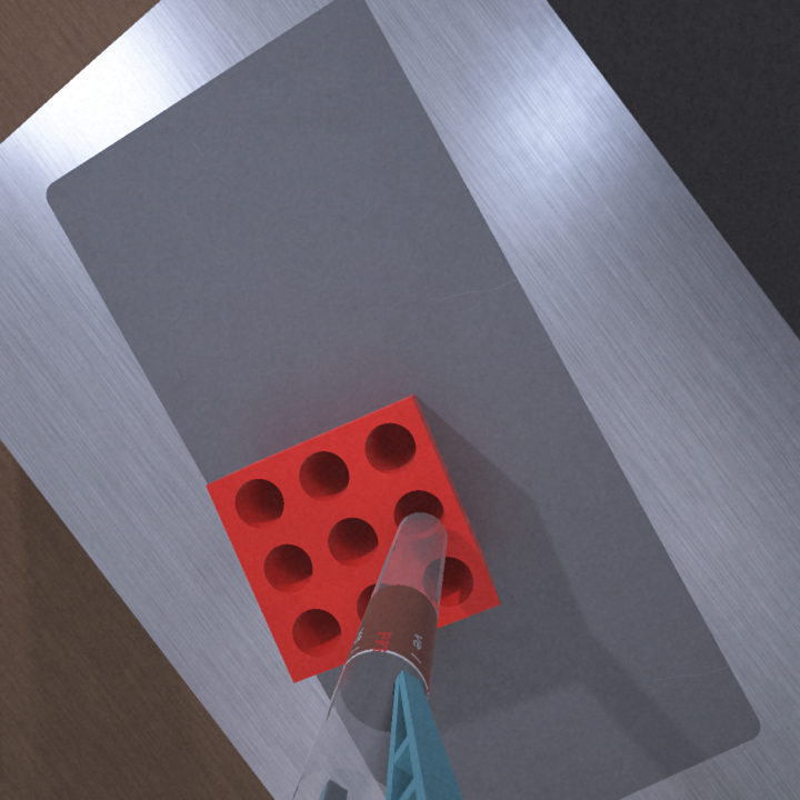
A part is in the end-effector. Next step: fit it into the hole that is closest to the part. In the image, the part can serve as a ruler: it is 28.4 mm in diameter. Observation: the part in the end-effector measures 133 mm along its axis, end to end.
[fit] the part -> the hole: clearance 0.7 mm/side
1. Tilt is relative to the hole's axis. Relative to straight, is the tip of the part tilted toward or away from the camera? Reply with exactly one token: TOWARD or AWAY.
TOWARD
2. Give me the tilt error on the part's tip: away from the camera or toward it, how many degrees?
Toward the camera, 6°
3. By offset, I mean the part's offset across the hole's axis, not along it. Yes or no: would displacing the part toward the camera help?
Yes
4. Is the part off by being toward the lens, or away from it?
Away from the lens, 9 mm.
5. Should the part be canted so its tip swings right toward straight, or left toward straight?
Left
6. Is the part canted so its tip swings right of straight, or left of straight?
Right
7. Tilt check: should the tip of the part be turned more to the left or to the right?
left
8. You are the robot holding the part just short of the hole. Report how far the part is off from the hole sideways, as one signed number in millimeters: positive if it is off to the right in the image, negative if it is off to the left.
+2 mm
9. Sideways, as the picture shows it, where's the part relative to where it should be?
Too far right
